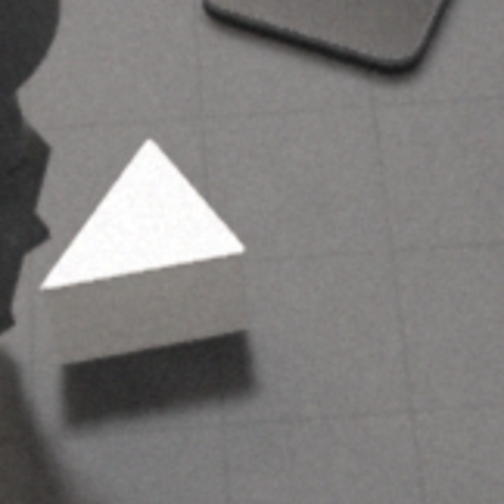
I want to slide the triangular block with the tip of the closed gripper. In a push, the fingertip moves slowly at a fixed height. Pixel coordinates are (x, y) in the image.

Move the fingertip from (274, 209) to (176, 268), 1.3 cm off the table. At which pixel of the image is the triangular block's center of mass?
(151, 266)

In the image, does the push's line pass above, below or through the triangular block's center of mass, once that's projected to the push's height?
Through it

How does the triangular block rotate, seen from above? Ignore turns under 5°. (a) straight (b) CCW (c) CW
a
